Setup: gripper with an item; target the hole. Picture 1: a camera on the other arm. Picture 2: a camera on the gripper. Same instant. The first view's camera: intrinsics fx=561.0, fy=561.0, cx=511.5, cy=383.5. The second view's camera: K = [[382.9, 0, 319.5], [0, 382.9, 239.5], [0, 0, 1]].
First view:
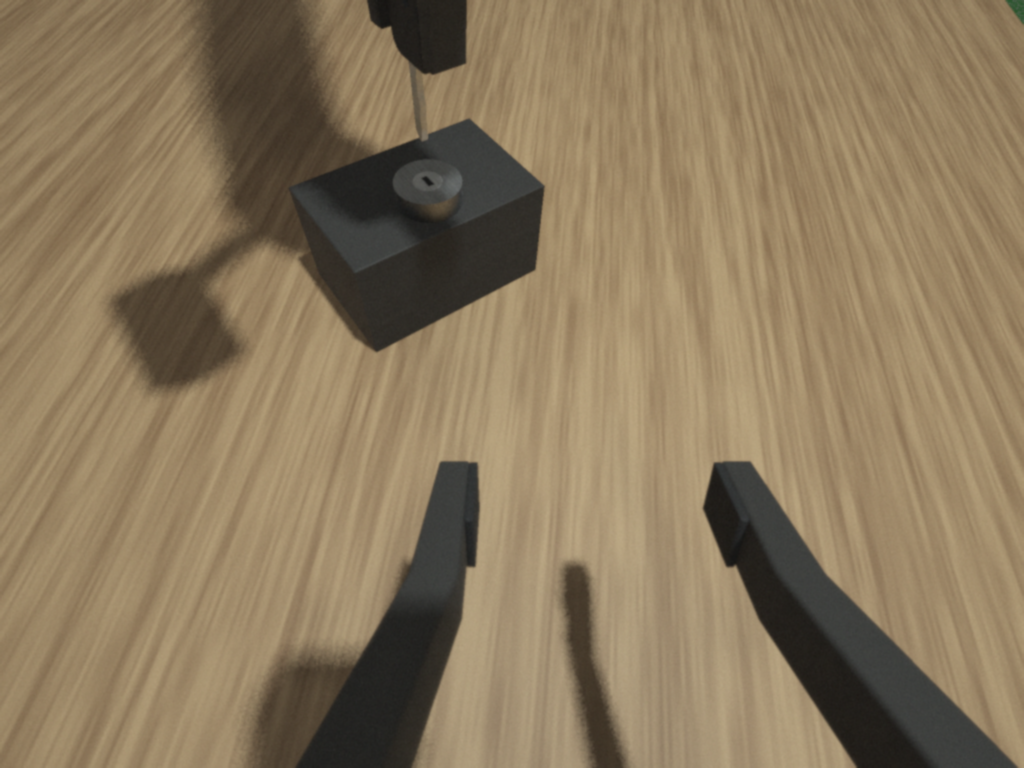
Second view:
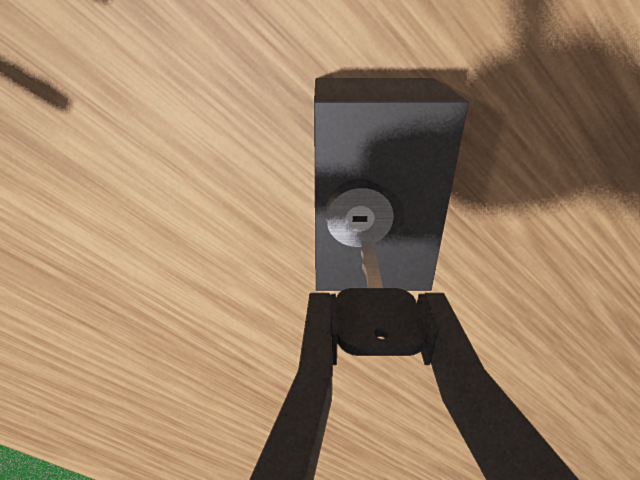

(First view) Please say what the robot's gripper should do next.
It's lined up and straight, so guide it straight in.
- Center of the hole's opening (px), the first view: x=427, y=181
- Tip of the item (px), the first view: x=423, y=138
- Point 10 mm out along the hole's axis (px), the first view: x=425, y=159
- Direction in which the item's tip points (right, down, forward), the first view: [-0.04, 0.53, 0.84]
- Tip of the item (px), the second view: x=364, y=243
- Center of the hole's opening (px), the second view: x=359, y=219
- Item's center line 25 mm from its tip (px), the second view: x=371, y=285
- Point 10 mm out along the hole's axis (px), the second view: x=362, y=231
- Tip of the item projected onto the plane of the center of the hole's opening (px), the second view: x=359, y=219
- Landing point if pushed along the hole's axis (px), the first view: x=427, y=181
